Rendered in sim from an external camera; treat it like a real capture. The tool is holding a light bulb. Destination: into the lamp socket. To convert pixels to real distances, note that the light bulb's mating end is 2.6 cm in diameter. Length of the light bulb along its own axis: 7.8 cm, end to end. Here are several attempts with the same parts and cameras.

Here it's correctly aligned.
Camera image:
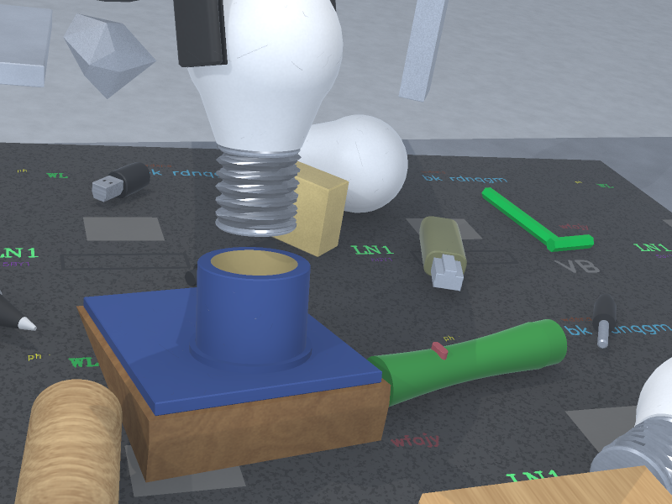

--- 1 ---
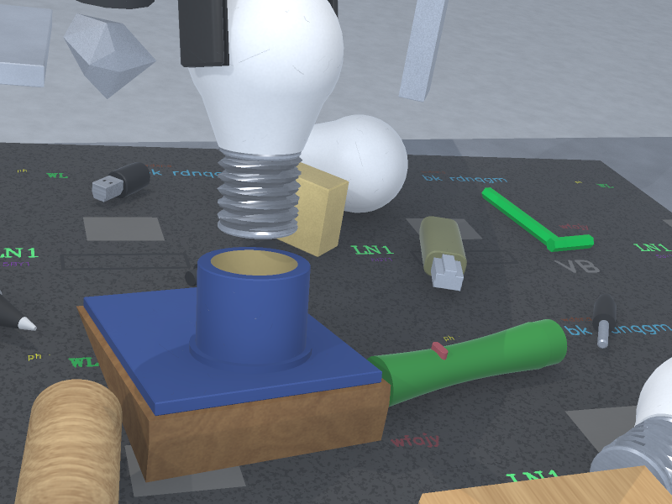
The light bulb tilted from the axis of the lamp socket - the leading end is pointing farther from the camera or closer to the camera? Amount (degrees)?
0.0 degrees
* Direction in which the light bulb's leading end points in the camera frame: [-0.06, 0.96, 0.27]

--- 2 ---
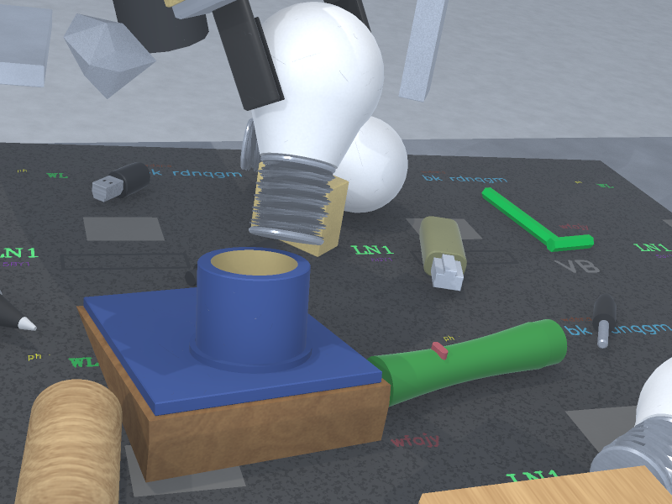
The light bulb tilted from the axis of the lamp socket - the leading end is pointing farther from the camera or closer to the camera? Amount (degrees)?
Closer, 18.3 degrees
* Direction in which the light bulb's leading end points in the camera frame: [-0.16, 0.99, -0.05]

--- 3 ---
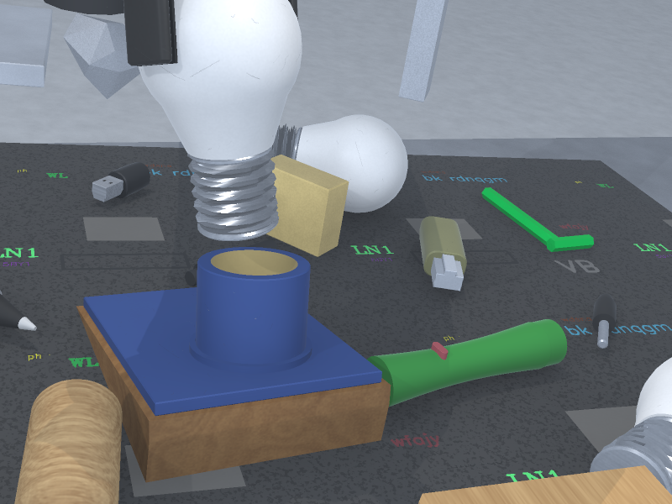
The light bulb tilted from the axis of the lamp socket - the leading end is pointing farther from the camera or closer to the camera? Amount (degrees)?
Farther, 8.9 degrees
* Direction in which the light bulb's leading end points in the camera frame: [0.05, 0.90, 0.42]

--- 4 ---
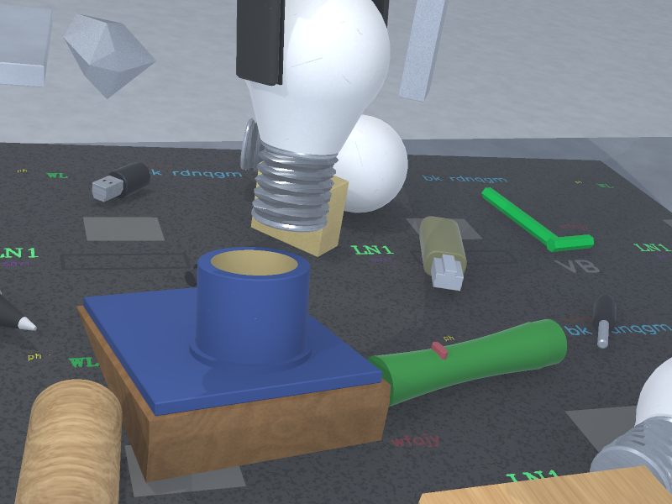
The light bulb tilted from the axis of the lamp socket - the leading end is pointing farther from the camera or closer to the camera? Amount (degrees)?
Farther, 3.5 degrees
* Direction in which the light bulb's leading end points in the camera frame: [-0.16, 0.93, 0.32]

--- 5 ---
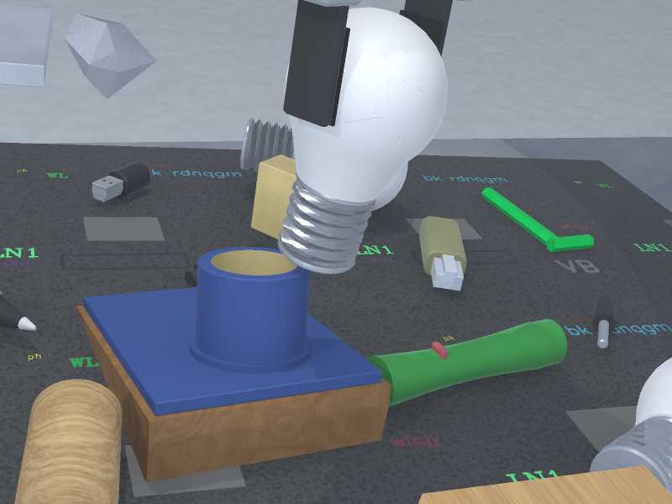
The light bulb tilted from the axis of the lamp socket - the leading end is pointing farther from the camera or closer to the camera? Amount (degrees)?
Farther, 13.1 degrees
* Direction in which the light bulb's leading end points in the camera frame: [-0.27, 0.84, 0.46]
